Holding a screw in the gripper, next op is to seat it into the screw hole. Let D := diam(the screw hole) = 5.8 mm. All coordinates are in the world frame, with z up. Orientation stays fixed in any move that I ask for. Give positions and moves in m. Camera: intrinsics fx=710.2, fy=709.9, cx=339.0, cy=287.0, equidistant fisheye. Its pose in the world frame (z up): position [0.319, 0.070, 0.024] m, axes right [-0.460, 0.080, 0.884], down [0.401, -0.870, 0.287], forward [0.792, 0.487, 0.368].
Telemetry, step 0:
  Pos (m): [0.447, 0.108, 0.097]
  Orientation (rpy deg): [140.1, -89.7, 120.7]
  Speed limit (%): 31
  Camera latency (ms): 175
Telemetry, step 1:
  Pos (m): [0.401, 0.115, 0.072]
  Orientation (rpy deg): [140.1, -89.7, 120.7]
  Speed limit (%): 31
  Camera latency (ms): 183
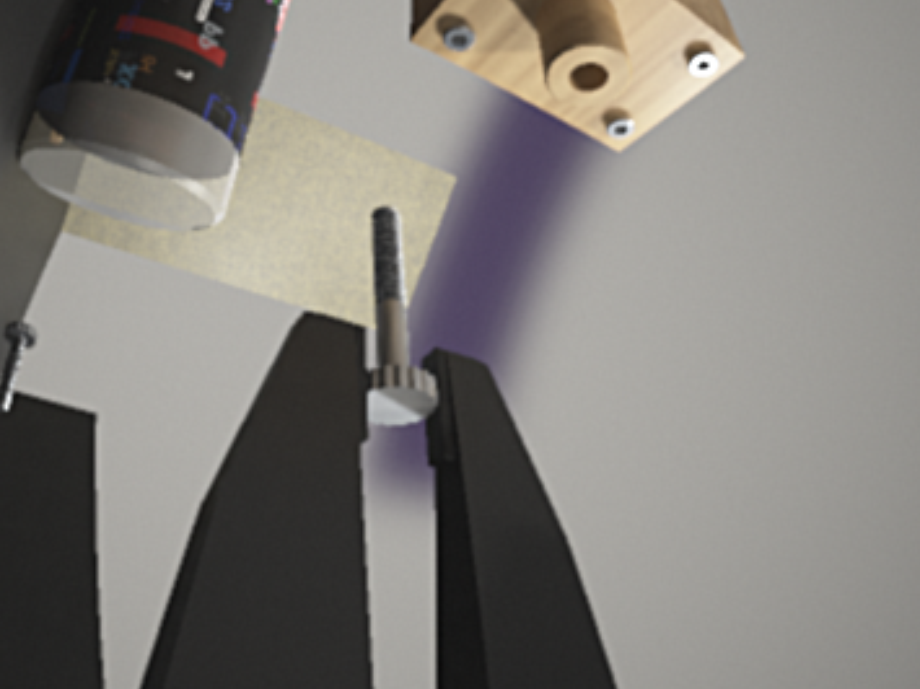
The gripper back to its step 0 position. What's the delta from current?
[0.046, -0.007, 0.025]
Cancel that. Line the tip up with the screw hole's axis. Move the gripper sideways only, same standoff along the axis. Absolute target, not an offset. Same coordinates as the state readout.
[0.358, 0.115, 0.080]
